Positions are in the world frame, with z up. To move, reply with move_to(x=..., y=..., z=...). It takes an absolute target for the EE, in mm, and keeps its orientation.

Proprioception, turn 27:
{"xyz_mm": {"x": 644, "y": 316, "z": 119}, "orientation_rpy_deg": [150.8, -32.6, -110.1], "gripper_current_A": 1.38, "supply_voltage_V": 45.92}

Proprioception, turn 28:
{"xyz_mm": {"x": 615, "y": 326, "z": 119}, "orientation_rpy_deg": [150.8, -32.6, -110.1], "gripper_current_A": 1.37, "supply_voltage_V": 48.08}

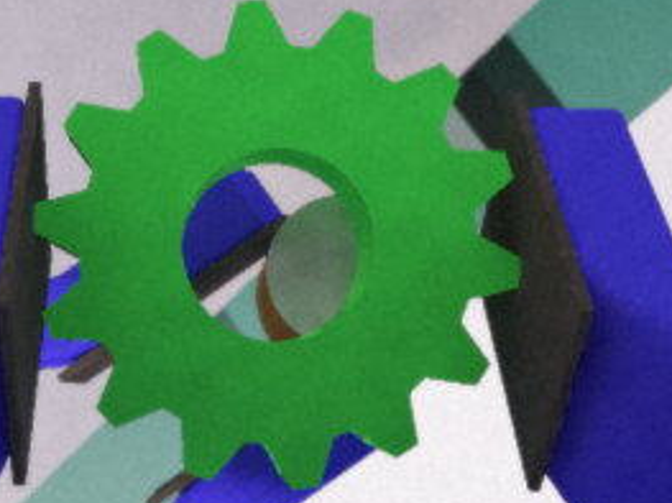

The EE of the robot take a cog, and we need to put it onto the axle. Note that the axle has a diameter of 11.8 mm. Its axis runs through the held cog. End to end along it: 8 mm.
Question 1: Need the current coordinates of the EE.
{"x": 615, "y": 326, "z": 119}
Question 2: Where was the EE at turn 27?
{"x": 644, "y": 316, "z": 119}
